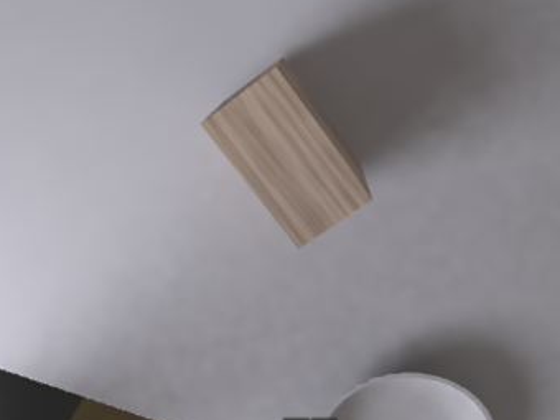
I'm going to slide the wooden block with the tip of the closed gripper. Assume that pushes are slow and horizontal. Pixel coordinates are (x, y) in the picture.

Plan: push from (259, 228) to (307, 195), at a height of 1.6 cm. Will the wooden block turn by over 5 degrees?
Yes.
